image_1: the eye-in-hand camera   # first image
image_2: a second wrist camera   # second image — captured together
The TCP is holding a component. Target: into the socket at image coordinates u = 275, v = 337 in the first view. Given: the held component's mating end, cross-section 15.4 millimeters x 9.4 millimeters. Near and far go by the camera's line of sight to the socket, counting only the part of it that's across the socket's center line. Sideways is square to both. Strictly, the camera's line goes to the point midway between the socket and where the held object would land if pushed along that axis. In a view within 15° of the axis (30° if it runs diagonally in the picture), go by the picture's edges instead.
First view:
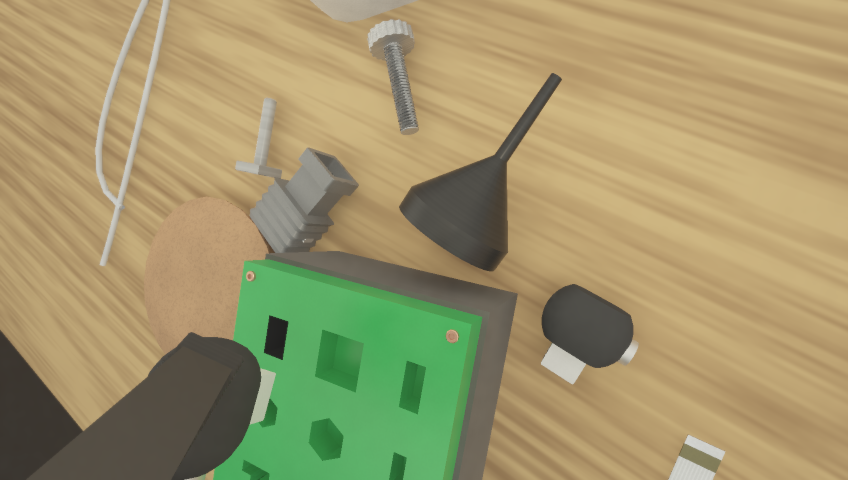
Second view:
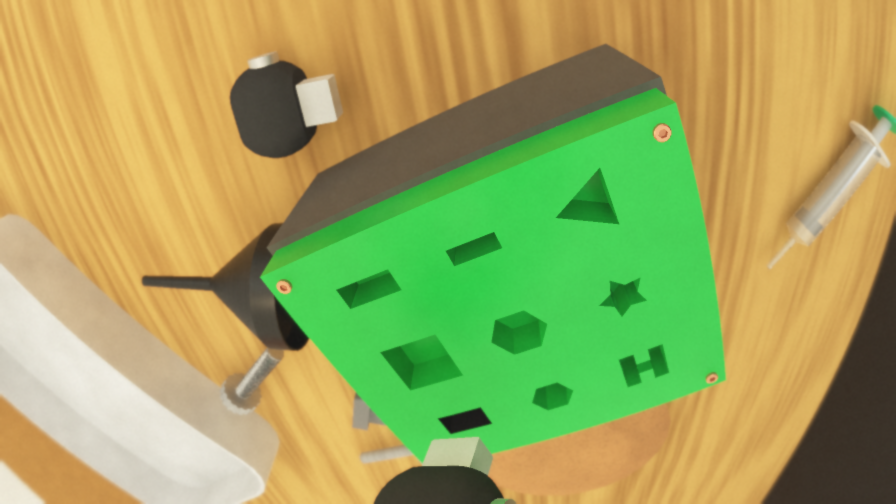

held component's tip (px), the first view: (259, 392)
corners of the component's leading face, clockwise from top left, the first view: (254, 367), (276, 373), (264, 418), (242, 411)
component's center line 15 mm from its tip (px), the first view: (226, 399)
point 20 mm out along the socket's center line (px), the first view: (235, 349)
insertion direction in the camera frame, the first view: [0.39, 0.00, 0.92]
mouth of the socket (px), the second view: (465, 421)
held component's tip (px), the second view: (463, 447)
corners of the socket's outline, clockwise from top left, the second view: (437, 418), (480, 407), (492, 423), (450, 434)
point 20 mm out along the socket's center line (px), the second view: (463, 469)
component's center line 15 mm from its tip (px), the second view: (447, 492)
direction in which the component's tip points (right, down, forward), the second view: [0.30, -0.55, 0.78]
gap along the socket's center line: 24.5 mm
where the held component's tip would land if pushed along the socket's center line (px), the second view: (465, 383)
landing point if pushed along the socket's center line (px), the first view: (307, 370)

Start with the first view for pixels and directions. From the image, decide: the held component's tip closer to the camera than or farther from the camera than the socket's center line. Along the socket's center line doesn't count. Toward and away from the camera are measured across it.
closer

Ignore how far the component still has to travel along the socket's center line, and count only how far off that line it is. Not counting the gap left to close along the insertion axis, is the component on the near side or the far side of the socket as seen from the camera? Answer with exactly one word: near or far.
near

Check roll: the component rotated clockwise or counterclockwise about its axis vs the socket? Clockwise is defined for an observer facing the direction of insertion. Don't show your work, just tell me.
counterclockwise

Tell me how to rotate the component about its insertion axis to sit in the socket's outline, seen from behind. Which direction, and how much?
Clockwise, 2 degrees

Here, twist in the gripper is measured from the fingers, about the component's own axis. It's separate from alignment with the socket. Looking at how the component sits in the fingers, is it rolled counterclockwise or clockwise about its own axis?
counterclockwise

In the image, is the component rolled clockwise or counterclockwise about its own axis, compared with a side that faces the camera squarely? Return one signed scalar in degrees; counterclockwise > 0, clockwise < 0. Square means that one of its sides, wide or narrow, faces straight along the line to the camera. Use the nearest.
-24

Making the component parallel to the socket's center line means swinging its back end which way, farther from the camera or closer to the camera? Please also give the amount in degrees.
farther, 11°

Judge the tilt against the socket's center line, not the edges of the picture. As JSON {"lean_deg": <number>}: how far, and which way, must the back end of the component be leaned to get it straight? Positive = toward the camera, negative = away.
{"lean_deg": -11}

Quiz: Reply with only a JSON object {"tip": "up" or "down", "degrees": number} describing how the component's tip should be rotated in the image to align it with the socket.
{"tip": "up", "degrees": 9}

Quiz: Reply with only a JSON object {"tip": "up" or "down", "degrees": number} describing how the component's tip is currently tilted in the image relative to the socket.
{"tip": "down", "degrees": 9}

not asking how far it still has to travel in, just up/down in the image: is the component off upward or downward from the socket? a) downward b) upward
a

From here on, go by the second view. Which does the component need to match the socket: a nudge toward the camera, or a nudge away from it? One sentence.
It needs a nudge away from the camera.

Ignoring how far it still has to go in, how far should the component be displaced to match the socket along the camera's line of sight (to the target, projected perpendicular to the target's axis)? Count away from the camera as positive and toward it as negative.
+19.7 mm

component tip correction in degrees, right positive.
-14

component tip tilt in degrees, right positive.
14
